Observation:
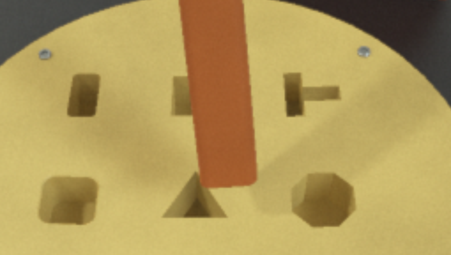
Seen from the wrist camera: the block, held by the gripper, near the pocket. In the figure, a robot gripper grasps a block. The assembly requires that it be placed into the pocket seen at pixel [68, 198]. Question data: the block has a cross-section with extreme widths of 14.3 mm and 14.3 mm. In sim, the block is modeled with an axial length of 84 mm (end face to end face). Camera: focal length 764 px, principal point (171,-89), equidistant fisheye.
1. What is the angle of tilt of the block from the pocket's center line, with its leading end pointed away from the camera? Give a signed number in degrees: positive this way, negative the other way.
-23
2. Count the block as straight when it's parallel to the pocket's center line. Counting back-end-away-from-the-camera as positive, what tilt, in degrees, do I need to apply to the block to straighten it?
-23 degrees
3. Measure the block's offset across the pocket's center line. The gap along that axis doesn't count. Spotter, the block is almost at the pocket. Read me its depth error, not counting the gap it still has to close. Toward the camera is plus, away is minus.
+9.4 mm
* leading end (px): (229,172)
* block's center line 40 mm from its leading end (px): (214,31)
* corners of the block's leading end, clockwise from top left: (204,160), (254,156), (255,185), (202,189)
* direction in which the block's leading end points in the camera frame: [0.11, 0.96, 0.25]
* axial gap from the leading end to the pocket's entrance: 16.7 mm
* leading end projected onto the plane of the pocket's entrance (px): (228,205)
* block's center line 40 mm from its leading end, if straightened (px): (230,72)
